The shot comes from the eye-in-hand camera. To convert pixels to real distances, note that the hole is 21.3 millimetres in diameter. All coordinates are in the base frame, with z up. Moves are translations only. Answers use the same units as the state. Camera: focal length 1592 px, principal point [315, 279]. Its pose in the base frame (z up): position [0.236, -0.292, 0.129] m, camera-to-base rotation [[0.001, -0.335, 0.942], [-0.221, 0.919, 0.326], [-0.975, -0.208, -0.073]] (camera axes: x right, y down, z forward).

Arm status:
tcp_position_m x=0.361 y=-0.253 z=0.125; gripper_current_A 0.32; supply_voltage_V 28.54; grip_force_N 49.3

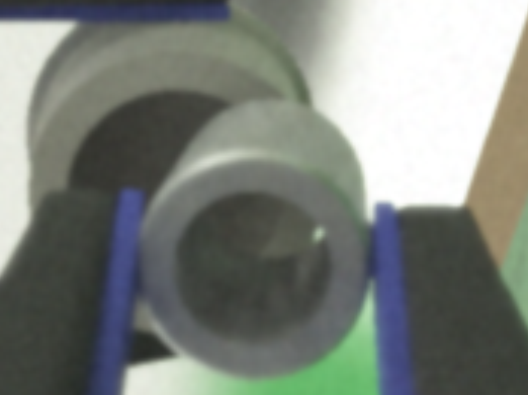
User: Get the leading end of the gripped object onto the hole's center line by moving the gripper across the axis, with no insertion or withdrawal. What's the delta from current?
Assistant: x=-0.001 y=0.003 z=0.008
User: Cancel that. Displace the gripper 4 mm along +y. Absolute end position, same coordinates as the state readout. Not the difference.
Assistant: x=0.361 y=-0.249 z=0.125
